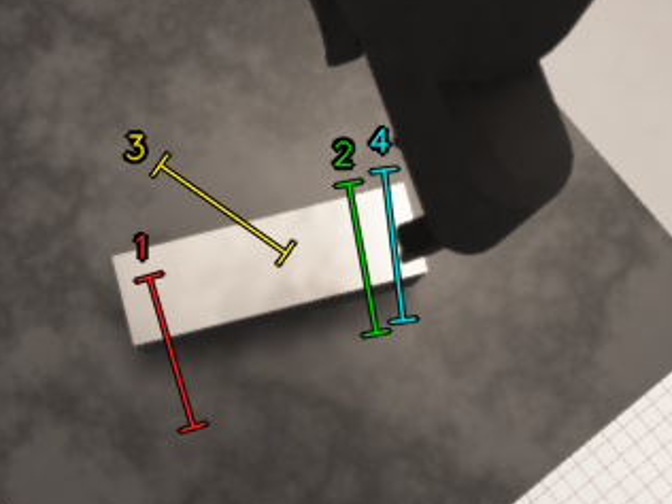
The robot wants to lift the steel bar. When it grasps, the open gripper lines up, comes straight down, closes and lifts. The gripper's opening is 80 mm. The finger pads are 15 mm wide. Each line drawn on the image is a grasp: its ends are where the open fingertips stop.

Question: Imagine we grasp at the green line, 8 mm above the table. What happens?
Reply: It swings in the fingers, since they grip too far from its center of mass.
